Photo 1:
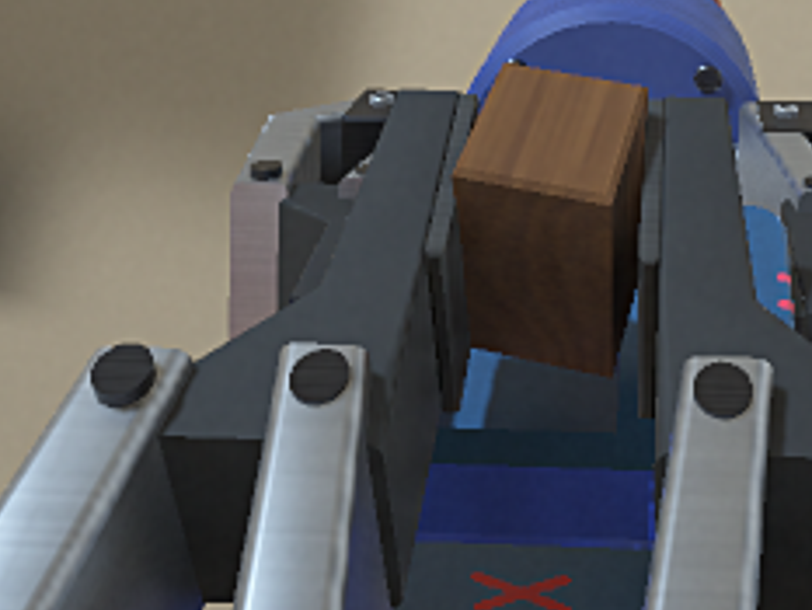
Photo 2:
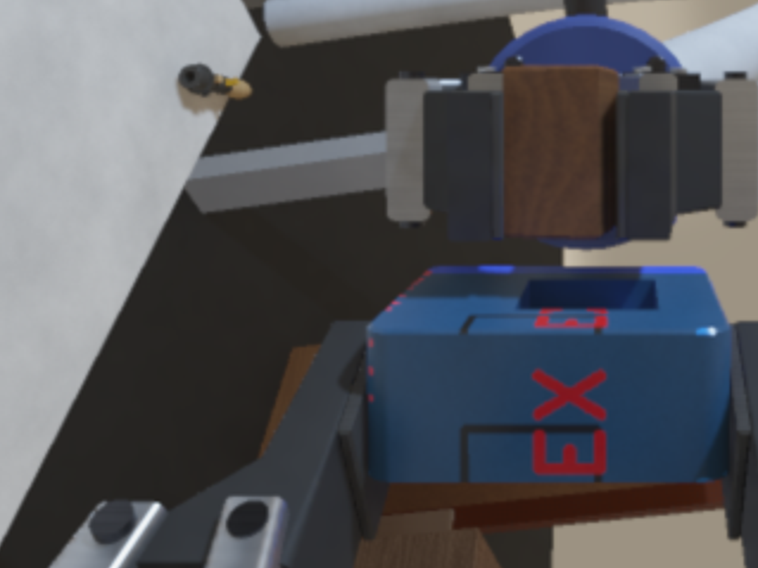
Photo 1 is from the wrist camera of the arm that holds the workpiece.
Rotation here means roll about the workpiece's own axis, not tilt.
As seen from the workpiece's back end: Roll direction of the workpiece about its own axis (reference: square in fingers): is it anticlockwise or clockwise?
clockwise
